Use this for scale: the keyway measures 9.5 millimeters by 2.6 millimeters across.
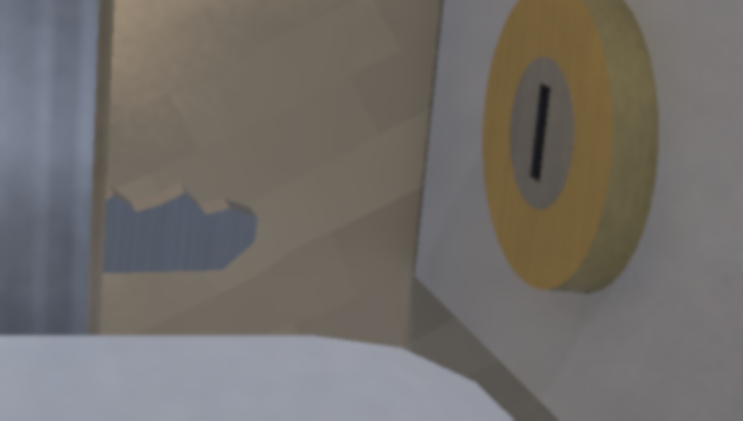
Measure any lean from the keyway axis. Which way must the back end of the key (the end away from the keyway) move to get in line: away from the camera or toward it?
Away from the camera
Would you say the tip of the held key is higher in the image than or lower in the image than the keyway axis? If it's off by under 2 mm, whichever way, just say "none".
Lower
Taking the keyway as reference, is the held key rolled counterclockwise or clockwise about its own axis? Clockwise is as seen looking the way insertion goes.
Clockwise
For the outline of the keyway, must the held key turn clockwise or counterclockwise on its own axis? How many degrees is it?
13° counterclockwise
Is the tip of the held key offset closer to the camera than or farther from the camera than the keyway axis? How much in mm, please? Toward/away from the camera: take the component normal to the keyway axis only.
4.1 mm farther
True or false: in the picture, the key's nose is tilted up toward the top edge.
True
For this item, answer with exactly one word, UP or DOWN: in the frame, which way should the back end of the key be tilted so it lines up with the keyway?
UP
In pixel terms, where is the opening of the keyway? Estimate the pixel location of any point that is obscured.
x=540, y=132
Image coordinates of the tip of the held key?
x=252, y=224
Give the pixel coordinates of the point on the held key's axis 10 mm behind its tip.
x=155, y=227
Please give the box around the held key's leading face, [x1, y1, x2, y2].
[247, 207, 257, 242]
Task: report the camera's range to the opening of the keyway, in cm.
15.2 cm
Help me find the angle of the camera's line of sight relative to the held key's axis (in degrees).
70
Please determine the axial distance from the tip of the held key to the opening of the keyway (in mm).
26.8
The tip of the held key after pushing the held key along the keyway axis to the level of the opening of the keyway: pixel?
x=521, y=245
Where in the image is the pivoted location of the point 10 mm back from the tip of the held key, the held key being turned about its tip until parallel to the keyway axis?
x=153, y=217
